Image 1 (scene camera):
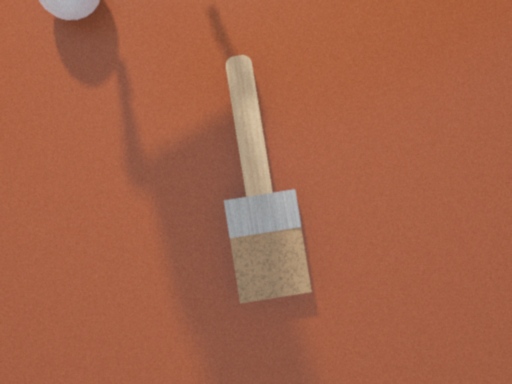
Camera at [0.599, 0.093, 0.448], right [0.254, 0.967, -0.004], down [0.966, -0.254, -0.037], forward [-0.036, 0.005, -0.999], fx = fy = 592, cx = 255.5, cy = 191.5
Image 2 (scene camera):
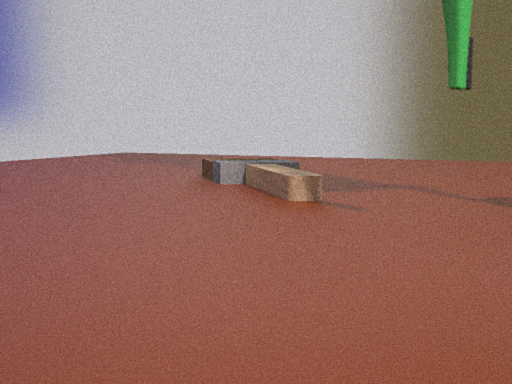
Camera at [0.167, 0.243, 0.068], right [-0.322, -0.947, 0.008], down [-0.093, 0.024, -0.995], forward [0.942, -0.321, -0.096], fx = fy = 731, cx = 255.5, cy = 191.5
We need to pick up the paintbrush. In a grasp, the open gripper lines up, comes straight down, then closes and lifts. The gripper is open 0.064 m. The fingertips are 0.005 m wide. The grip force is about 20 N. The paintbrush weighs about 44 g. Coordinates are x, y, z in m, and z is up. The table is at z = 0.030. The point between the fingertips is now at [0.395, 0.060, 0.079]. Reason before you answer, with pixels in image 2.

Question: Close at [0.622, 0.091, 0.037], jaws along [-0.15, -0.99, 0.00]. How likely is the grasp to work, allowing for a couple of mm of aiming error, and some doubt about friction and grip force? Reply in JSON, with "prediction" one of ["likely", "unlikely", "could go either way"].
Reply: Open fingertips: [202, 169] and [298, 168]
Their height above the table: 0.007 m
Way in: clear.
The fingers overlap it by 0.005 m from their tips.
Width at the pads: 0.048 m
Once gripped, the pads press on it head-on.
Weight: about 44 g
Center of mass: [258, 173], 0.033 m horizontally from the middle of where it's gripped
The pads can hold that.
Answer: {"prediction": "likely"}
